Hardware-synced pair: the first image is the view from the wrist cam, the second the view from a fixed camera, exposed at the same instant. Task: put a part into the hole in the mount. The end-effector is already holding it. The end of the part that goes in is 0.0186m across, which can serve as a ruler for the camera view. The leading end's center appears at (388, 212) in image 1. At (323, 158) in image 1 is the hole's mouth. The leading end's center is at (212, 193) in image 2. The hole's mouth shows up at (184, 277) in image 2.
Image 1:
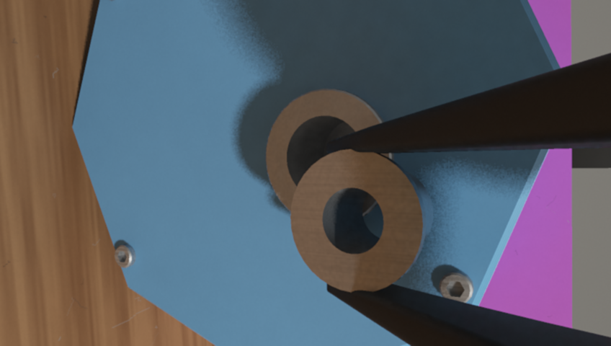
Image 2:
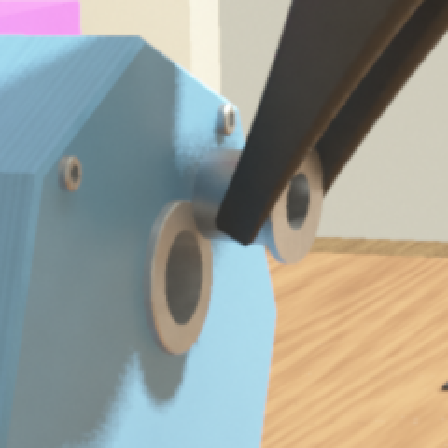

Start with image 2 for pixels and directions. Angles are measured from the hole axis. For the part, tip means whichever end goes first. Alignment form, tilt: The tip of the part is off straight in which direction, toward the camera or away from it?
The tip is off straight by 2.6° away from the camera.

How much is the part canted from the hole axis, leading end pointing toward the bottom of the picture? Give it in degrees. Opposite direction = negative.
-3.0

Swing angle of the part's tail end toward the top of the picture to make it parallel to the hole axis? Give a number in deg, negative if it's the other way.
3.0

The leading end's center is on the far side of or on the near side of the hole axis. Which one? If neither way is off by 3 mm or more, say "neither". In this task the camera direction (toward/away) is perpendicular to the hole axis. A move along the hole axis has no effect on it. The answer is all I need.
far side
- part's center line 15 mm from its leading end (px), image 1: (360, 218)
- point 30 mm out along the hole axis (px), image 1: (250, 165)
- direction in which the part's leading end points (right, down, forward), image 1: [0.49, -0.01, 0.87]
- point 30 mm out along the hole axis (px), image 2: (326, 284)
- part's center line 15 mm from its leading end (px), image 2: (281, 199)
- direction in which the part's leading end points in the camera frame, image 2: [-0.87, -0.11, 0.48]
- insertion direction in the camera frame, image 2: [-0.89, -0.06, 0.44]
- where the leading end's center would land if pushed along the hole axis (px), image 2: (204, 193)
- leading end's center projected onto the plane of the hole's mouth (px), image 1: (391, 211)
